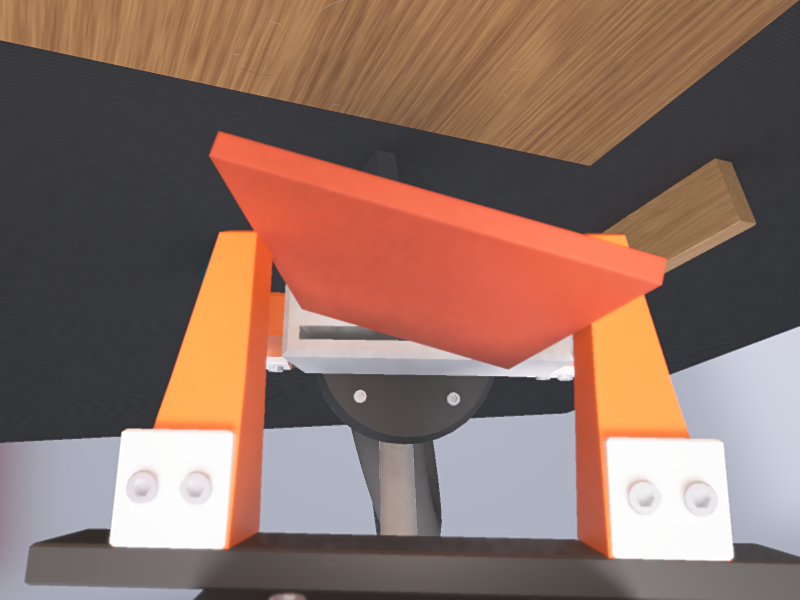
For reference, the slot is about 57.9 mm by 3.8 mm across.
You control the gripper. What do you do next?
Swing the held tile's back end 2° to the left, pivoting on its leading end. Roll it 15° anticlockwise, as seen from its back end. Then slide it straight in.
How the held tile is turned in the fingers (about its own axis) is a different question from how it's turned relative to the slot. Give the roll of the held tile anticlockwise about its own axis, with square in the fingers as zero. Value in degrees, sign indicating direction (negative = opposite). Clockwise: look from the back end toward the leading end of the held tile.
-15
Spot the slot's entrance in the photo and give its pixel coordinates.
[406, 333]
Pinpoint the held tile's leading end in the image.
[406, 333]
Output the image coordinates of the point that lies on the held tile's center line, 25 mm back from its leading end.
[410, 315]
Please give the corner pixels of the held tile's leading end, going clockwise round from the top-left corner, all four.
[305, 297], [511, 357], [508, 369], [301, 309]
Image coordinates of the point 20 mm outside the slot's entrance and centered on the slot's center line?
[405, 319]
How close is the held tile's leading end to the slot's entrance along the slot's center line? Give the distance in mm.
Can't tell exactly when looking along the axis: roughly 0 to 15 mm. A side view would help.
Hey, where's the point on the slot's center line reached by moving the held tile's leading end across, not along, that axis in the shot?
[406, 332]
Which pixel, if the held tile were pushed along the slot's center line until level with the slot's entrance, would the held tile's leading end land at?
[406, 334]
